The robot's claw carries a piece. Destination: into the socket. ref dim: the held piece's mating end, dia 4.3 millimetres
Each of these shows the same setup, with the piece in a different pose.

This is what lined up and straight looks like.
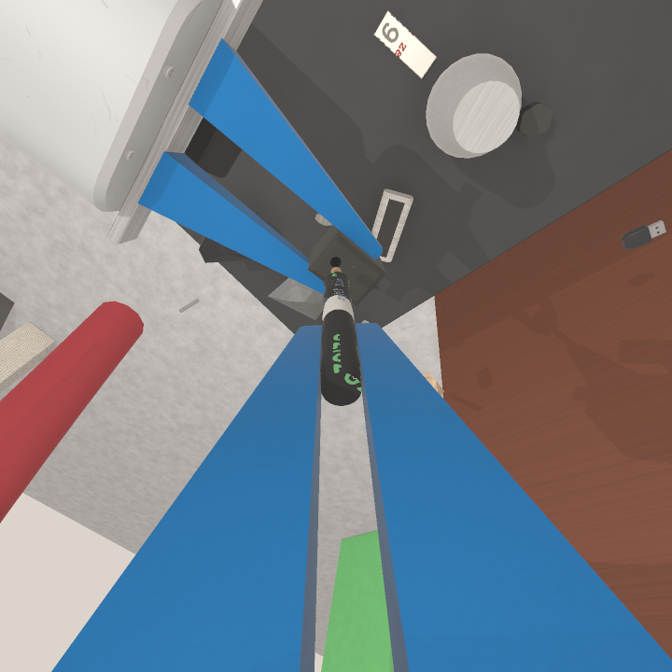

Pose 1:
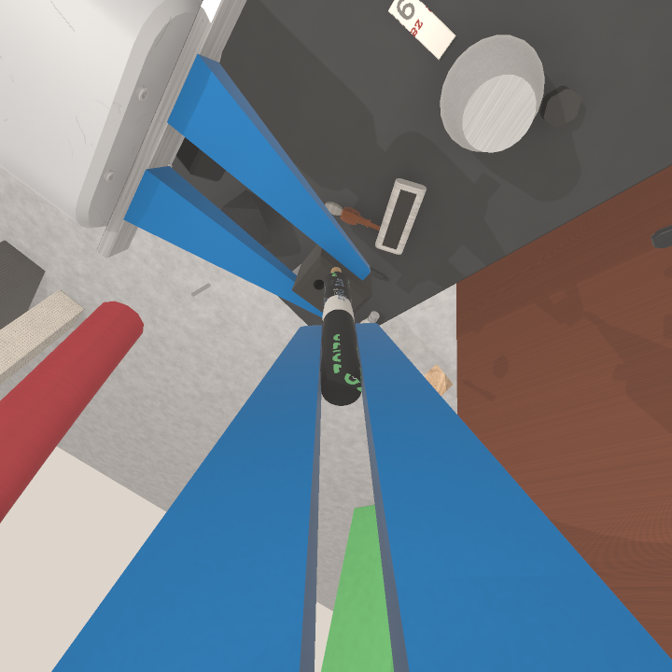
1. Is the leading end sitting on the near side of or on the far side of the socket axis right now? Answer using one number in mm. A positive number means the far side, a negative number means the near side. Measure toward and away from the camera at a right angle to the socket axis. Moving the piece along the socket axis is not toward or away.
-9.1

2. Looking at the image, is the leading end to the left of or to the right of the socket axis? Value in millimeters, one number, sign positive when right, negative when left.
6.1

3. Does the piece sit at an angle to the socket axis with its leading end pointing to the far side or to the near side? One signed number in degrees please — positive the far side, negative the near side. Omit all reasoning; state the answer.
5

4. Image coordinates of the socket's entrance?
(319,284)

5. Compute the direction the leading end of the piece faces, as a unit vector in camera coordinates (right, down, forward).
[0.01, -0.49, 0.87]
